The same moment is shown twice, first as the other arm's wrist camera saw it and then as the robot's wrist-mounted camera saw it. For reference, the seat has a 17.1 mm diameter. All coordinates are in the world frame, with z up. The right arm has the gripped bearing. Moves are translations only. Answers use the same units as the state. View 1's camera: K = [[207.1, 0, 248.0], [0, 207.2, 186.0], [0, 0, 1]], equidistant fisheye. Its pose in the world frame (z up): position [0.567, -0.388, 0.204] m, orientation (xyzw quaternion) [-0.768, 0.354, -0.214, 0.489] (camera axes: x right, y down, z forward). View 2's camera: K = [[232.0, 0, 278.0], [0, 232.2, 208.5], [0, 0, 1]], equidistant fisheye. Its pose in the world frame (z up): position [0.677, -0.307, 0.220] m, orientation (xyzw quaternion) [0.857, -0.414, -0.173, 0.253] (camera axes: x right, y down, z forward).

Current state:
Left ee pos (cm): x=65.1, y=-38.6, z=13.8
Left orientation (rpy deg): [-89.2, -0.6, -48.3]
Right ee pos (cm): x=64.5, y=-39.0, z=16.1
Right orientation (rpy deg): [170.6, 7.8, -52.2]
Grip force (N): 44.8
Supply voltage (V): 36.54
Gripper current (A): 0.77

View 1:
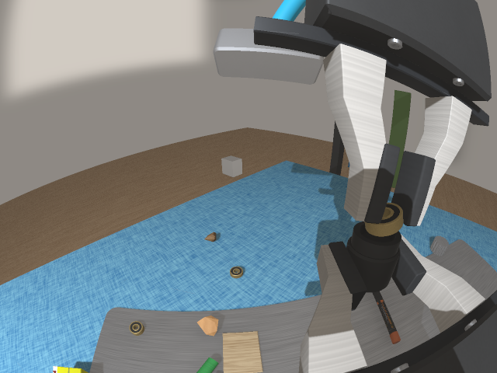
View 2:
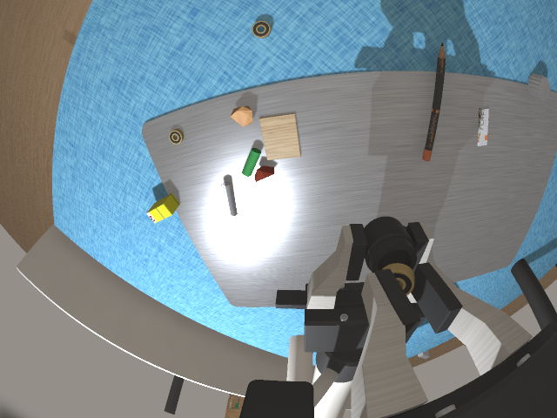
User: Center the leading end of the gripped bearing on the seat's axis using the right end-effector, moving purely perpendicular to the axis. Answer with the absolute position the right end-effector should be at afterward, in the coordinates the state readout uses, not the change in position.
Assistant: x=64.7, y=-38.8, z=16.1
